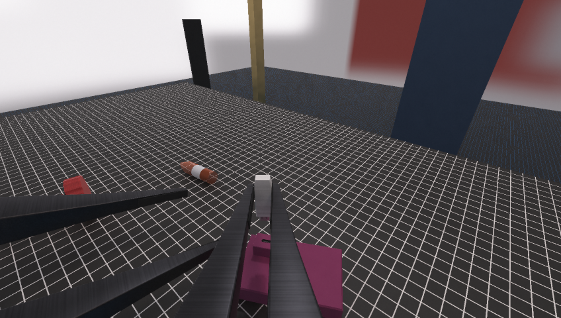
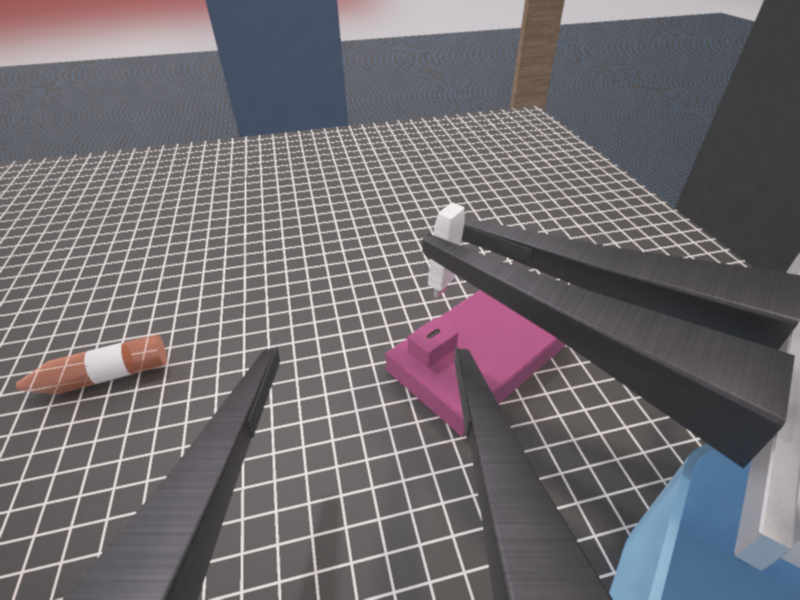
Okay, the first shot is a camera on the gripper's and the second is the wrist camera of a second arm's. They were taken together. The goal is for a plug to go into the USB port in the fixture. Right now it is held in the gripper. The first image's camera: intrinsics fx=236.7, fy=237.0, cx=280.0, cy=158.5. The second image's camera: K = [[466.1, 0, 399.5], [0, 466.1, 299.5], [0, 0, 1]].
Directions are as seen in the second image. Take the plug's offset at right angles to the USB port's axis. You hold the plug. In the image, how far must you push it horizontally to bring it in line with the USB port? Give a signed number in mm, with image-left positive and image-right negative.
+2 mm
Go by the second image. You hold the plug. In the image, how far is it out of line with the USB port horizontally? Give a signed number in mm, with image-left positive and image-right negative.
-2 mm
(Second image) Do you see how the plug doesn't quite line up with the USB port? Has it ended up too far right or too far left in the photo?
It's ended up too far right.
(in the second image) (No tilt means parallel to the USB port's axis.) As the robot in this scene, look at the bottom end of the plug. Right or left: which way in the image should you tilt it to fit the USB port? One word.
right
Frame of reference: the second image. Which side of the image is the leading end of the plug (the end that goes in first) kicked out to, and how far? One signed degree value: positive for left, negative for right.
4°
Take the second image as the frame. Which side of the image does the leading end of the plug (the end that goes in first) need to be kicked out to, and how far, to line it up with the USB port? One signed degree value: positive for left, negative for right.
-4°
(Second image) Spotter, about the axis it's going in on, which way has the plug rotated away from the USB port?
Counterclockwise
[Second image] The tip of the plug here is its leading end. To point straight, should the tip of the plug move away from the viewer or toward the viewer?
toward
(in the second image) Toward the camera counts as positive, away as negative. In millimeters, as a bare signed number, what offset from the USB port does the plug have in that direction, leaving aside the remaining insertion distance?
2
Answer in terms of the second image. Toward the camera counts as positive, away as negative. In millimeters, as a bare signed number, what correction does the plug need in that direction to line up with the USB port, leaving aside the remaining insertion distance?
-2
